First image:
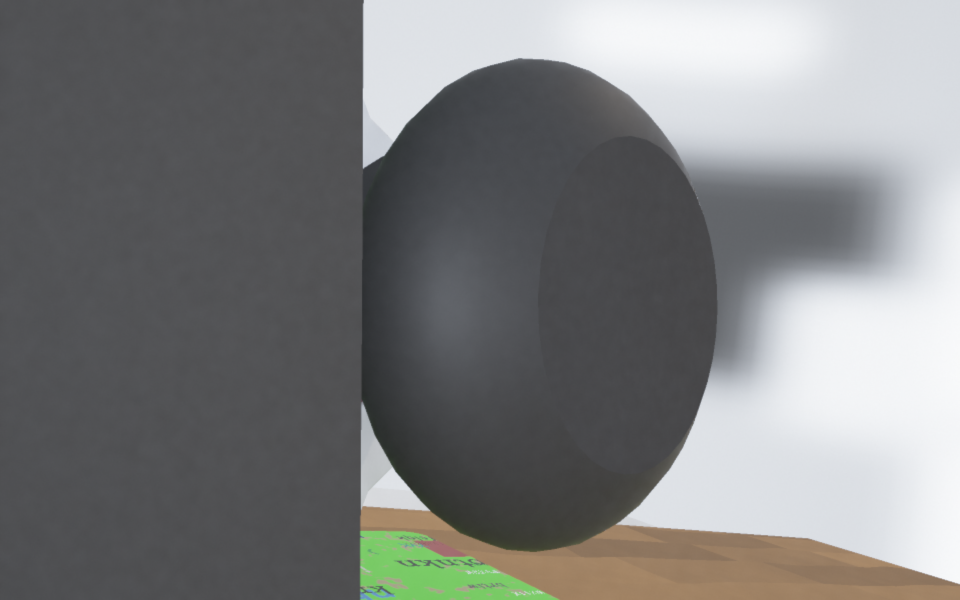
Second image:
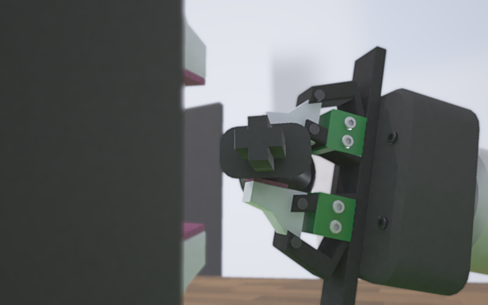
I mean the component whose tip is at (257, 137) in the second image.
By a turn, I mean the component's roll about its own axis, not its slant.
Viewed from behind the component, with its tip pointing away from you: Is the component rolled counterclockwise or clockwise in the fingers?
Clockwise

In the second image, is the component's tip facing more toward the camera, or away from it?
Toward

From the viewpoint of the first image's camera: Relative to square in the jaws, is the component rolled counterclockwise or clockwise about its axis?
Clockwise

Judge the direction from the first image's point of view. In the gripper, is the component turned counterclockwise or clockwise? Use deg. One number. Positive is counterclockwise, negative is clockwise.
-12

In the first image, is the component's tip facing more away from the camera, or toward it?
Away
